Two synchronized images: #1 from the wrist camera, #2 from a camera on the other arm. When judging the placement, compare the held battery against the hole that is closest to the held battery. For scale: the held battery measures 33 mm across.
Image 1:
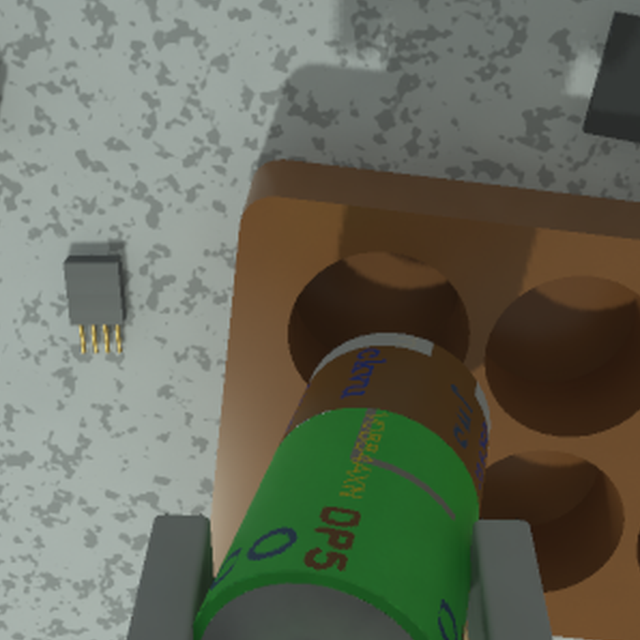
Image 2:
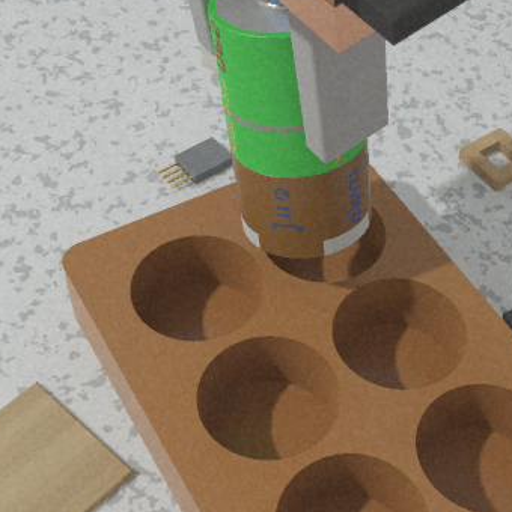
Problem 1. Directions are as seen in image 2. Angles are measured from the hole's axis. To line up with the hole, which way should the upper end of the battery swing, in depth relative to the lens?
Toward the lens
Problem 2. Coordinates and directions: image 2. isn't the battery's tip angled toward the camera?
yes
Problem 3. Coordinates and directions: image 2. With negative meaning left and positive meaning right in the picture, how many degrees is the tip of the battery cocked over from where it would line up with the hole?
7°
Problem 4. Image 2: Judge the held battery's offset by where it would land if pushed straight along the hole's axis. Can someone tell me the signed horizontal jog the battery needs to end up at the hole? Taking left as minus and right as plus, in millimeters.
+4.4 mm
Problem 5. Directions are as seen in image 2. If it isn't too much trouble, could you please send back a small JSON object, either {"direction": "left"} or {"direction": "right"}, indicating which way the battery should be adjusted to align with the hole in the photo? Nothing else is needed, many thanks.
{"direction": "right"}
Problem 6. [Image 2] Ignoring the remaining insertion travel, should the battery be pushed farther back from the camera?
Yes.
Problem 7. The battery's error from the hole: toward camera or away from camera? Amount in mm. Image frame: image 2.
Toward camera, 7.4 mm.
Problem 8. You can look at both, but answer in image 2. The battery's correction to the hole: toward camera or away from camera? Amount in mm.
Away from camera, 7.4 mm.
